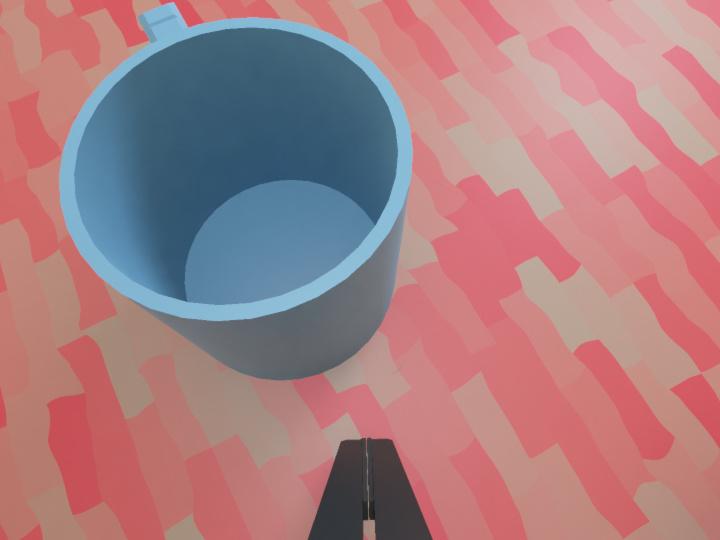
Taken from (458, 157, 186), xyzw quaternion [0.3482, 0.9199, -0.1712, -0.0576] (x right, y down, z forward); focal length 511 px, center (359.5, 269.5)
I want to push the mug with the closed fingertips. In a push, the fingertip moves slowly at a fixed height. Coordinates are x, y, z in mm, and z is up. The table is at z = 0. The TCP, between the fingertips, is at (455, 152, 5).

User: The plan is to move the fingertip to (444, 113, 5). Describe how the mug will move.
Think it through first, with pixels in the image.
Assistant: The push goes from (366, 446) to (316, 337).
In the image, it goes mostly up.
The center of mass is at (264, 220). Projected to the push's height, it's at (278, 254).
The push's line passes through the center of mass.
Pushing up, through the center of mass, slides it with almost no turn.
Answer: It slides along with almost no turn.

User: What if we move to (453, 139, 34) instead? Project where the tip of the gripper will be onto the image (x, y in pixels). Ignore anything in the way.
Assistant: (340, 402)

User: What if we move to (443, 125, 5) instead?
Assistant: (339, 362)

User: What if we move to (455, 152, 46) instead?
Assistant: (366, 441)
